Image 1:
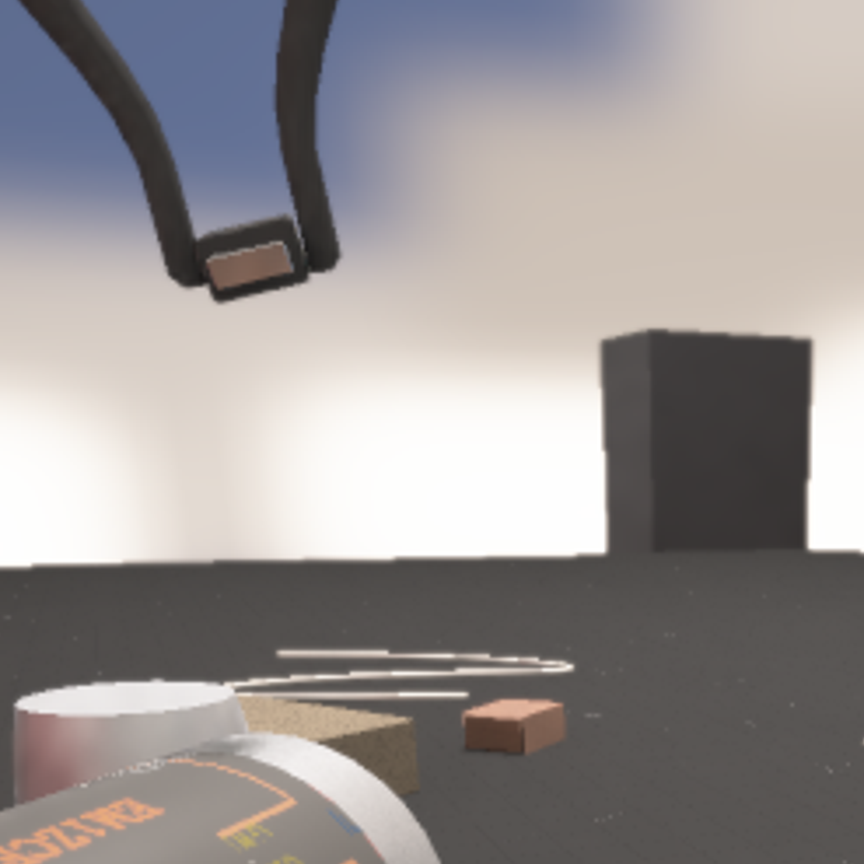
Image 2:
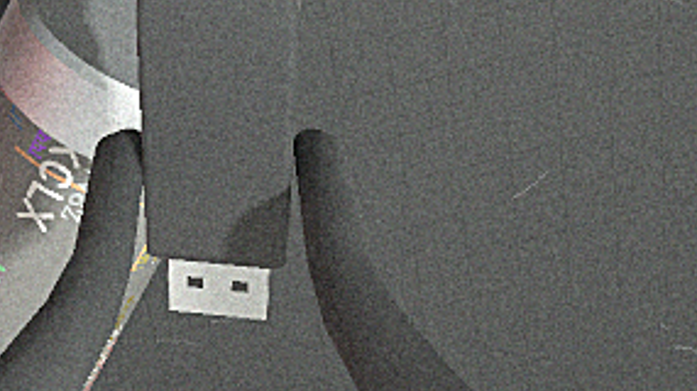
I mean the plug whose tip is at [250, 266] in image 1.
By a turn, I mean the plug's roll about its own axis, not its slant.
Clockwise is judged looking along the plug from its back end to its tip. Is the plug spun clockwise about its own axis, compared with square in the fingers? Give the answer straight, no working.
Yes
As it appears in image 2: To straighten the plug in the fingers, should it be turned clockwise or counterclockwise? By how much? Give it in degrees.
Counterclockwise, 6°
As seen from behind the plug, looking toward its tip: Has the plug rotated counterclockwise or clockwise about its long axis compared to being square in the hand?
Clockwise
